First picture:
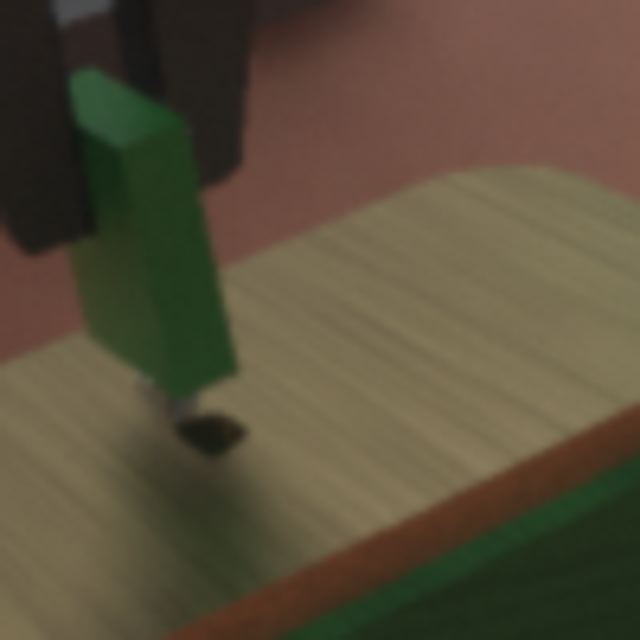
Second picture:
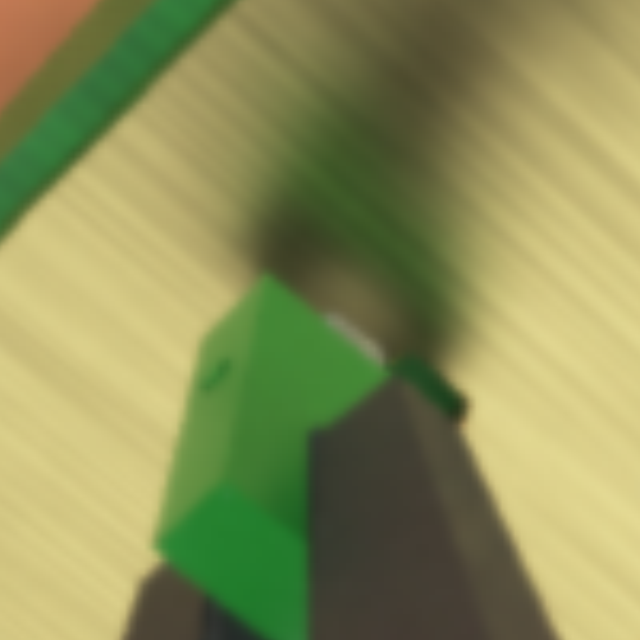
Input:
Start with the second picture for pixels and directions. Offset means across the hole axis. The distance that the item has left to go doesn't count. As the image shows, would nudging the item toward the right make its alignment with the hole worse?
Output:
No
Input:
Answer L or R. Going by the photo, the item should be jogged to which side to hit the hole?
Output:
R
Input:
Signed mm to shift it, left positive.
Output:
-5.5 mm
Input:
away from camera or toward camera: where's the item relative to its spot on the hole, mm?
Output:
toward camera, 3.4 mm
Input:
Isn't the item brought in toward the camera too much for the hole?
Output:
Yes
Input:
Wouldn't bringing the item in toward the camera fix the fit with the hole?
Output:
No
